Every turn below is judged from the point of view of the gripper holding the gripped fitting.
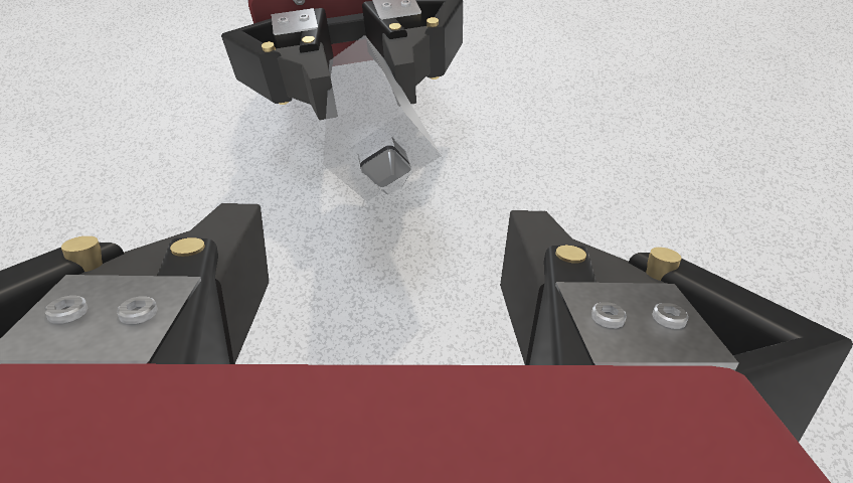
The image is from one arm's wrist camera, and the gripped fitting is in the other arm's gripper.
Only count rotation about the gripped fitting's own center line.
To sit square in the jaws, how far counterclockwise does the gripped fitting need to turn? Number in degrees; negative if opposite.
30

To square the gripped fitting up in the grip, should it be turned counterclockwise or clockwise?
Counterclockwise

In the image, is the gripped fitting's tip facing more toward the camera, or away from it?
Toward
